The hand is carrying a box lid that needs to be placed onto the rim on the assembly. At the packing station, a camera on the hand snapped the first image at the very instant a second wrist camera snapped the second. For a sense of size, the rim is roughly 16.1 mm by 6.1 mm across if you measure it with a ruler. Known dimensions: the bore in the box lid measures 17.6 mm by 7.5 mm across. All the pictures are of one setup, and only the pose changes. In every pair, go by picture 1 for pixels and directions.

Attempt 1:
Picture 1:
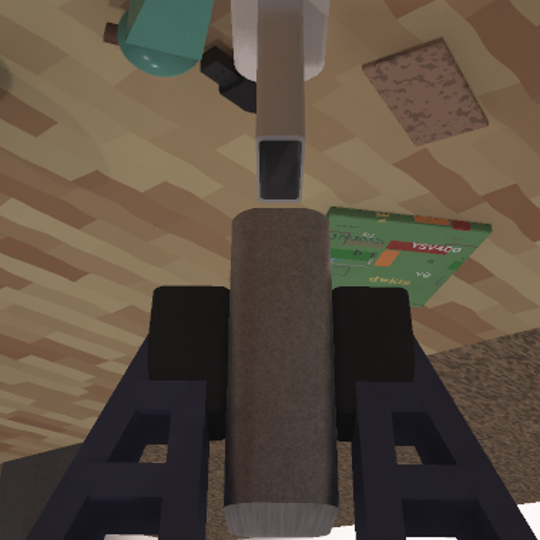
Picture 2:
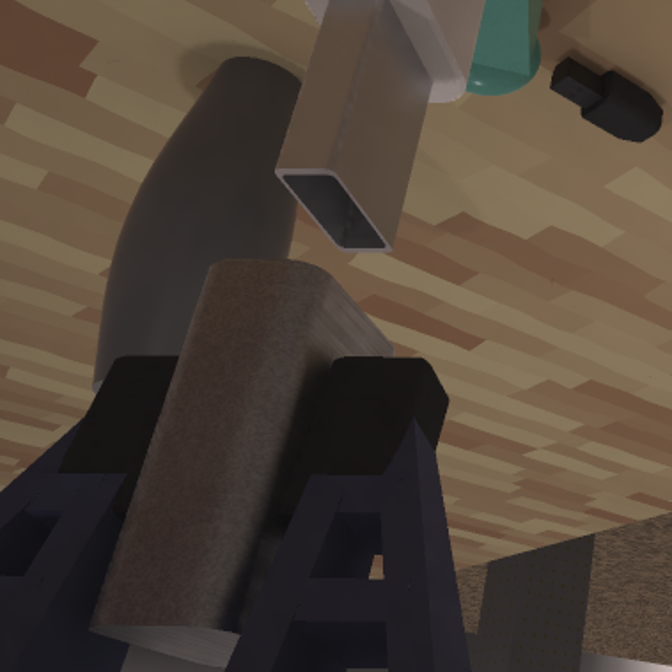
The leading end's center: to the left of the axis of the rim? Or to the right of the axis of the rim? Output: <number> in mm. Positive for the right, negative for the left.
0.0
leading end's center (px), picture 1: (280,250)

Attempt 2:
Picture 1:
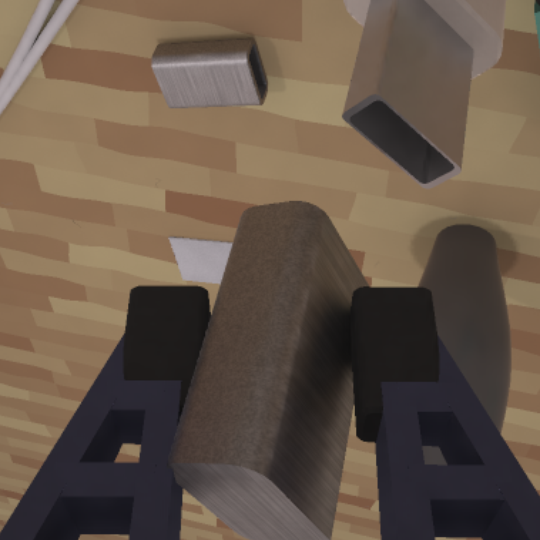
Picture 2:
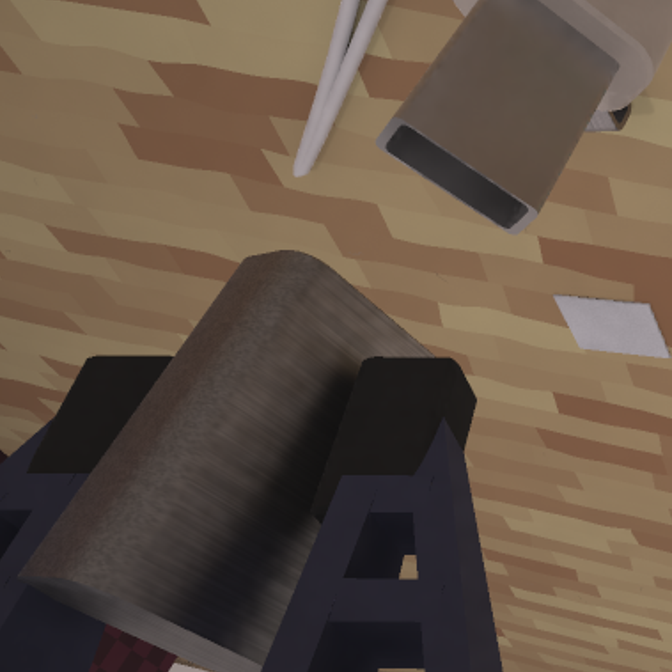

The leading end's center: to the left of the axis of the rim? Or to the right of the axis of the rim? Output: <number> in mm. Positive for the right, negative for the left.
-8.4
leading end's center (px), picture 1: (308,256)

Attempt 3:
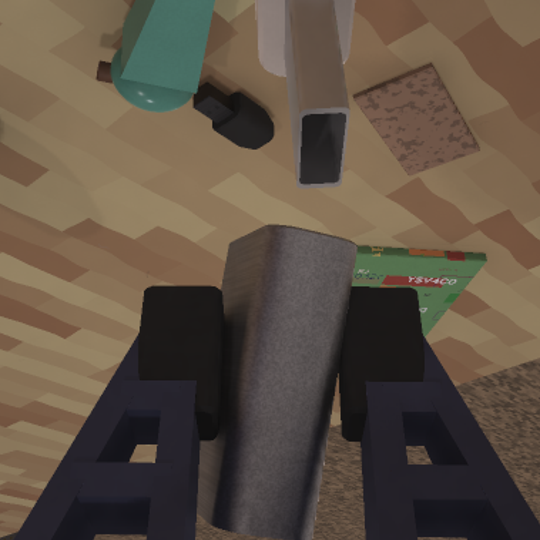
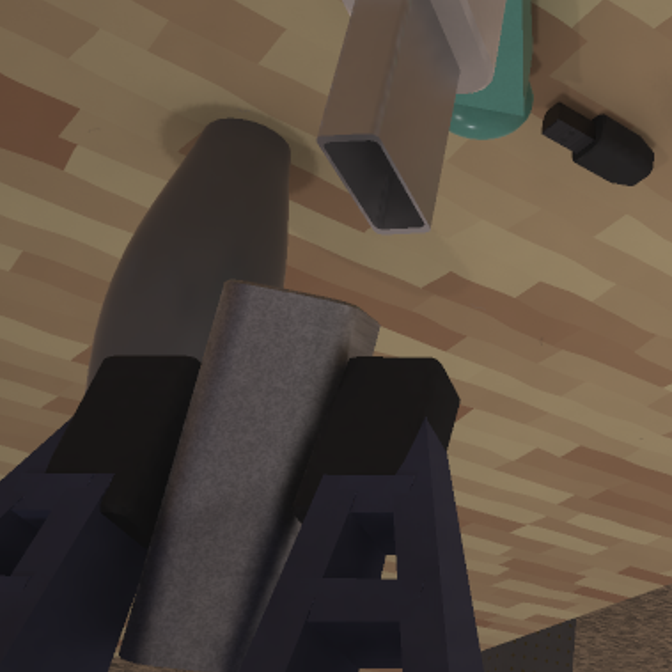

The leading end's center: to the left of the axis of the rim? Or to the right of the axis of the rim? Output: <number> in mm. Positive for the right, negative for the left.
-5.1
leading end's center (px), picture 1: (289,243)

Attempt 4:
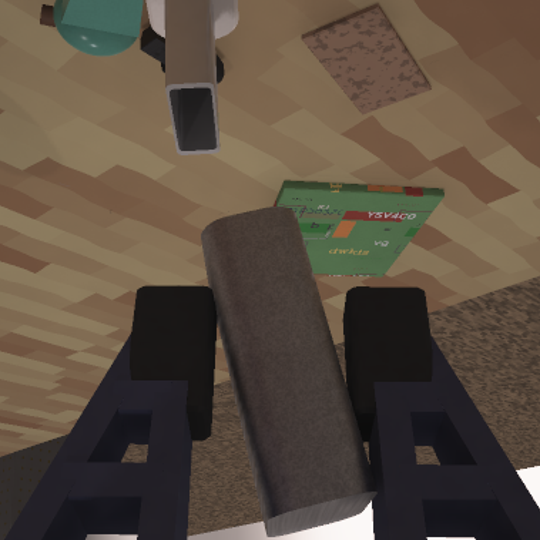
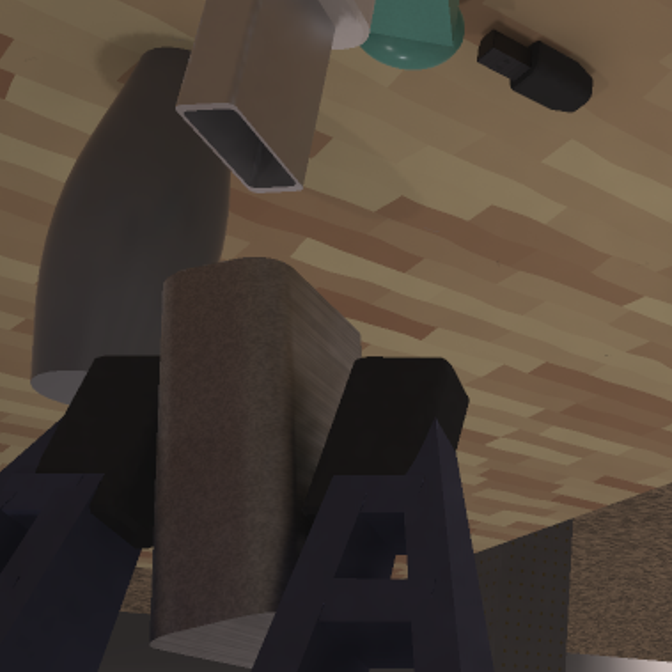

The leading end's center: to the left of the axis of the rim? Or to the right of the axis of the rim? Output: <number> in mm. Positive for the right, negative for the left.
+6.3
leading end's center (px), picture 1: (249,250)
